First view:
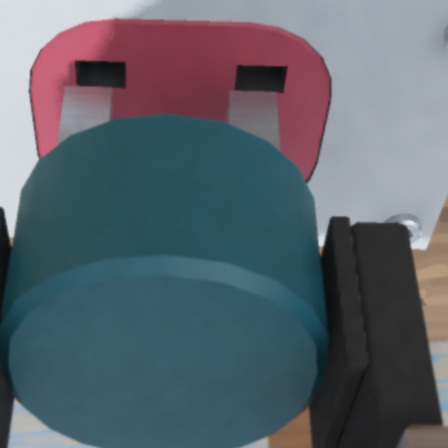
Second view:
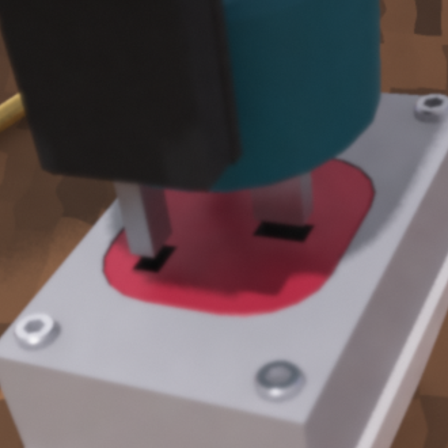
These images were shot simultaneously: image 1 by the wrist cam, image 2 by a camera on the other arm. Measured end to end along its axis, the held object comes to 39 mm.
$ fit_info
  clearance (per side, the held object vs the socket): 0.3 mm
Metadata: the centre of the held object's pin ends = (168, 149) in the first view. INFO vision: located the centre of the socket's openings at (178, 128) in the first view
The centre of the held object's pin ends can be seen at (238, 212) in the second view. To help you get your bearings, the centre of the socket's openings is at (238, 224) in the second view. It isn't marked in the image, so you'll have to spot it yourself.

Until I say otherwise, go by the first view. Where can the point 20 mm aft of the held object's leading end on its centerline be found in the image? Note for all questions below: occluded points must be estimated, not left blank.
(165, 256)

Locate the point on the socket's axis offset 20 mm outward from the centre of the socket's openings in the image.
(176, 233)

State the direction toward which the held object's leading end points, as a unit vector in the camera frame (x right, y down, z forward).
[0.02, -0.81, 0.59]

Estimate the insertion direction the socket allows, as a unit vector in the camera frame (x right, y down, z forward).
[0.02, -0.81, 0.58]

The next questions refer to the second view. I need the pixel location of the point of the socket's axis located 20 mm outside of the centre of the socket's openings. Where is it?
(222, 105)

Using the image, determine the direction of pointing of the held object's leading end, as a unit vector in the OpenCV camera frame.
[0.17, 0.67, 0.72]

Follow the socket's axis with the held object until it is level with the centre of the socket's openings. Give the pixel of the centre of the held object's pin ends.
(241, 230)

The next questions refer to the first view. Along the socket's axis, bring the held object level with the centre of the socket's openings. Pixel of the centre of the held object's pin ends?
(169, 133)

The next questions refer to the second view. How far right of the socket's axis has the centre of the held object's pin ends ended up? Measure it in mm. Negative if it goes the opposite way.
0

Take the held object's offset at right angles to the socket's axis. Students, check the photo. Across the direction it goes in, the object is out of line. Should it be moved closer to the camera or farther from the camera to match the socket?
Farther

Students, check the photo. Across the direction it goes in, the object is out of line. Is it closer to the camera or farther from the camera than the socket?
Closer
